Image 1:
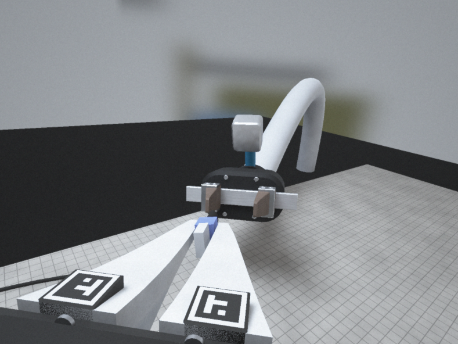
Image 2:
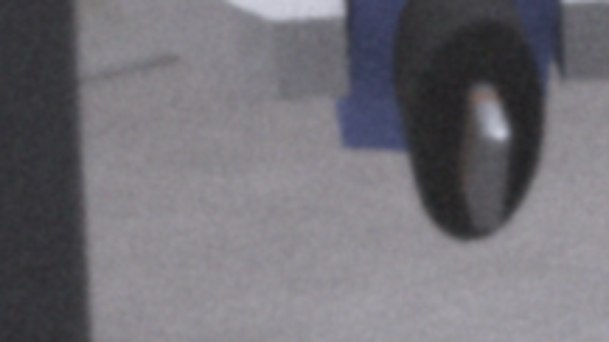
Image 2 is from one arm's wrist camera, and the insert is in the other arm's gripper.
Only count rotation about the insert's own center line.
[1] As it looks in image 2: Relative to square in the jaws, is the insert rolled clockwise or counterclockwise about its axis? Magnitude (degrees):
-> clockwise, 8°

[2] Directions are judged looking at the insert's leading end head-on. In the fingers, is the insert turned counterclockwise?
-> no

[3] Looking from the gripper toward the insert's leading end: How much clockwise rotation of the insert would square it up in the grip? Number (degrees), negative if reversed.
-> 8

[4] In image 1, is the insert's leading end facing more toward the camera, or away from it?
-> away

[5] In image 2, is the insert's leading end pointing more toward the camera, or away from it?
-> toward
